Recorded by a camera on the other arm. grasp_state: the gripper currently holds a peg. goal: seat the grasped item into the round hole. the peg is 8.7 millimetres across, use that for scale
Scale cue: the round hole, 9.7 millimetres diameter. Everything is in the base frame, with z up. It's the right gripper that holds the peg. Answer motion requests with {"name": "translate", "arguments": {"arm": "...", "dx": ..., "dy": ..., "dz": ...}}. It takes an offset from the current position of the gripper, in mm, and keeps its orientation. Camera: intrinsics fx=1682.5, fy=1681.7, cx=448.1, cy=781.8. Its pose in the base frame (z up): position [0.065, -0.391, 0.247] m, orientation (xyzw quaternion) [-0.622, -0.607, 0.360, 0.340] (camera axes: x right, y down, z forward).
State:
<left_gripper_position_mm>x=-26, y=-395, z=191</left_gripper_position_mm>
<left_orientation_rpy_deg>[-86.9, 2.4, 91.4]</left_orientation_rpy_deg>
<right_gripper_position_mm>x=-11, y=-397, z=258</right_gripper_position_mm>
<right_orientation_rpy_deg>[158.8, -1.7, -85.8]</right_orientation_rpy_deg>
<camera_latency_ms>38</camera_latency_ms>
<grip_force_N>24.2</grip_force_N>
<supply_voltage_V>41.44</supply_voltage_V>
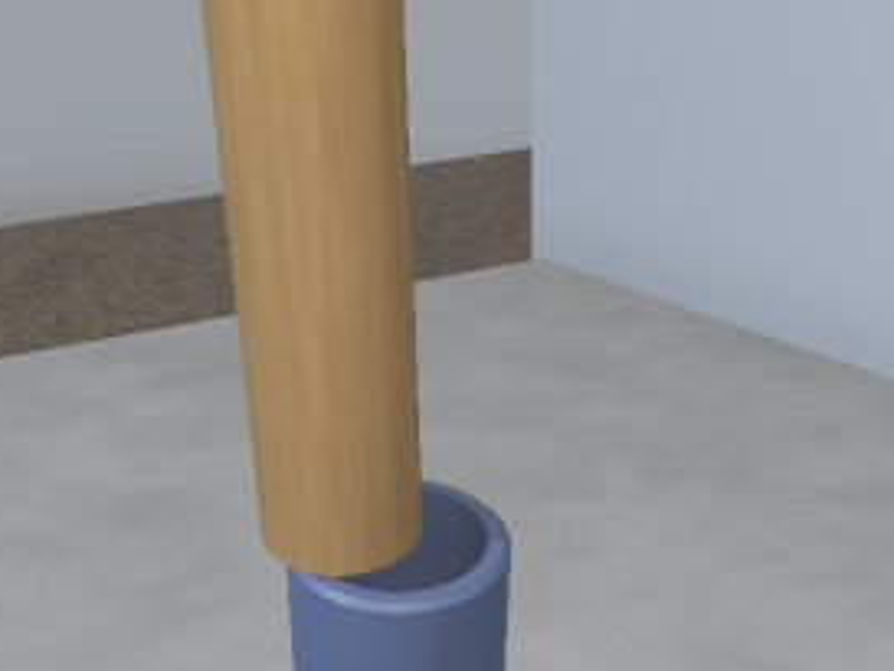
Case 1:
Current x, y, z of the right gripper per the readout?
x=-11, y=-397, z=258
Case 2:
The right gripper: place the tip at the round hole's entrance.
{"name": "translate", "arguments": {"arm": "right", "dx": 0, "dy": 3, "dz": 0}}
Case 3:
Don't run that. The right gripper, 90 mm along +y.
{"name": "translate", "arguments": {"arm": "right", "dx": 0, "dy": 90, "dz": 0}}
